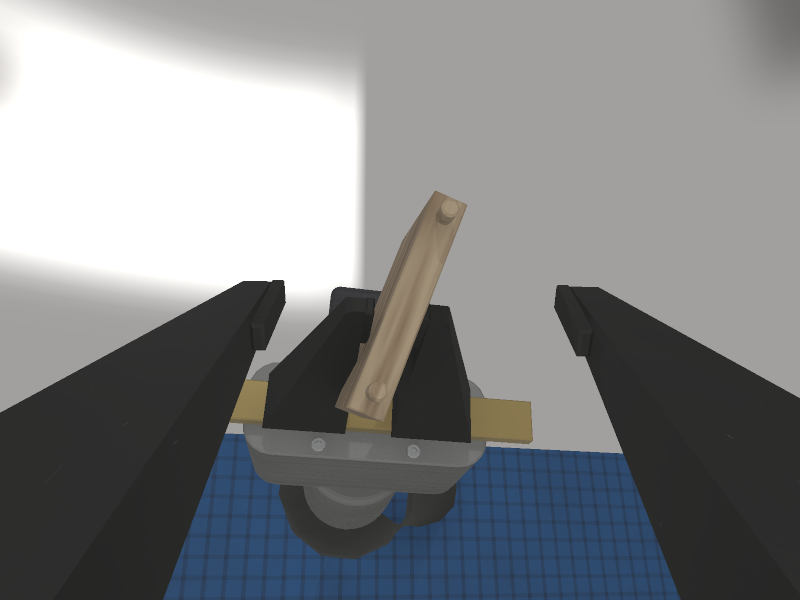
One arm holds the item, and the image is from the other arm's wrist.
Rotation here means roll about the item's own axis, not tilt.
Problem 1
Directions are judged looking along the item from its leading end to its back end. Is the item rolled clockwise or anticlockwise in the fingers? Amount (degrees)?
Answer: 17.2 degrees clockwise
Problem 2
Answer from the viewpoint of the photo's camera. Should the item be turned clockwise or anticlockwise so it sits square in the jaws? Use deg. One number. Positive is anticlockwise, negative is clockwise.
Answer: 17.2
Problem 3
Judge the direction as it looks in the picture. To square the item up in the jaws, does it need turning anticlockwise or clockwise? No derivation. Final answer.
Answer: anticlockwise
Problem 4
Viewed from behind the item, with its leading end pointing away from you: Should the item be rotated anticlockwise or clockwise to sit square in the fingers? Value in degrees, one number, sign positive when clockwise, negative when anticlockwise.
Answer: 17.2
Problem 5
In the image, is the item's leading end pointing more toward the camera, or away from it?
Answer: toward
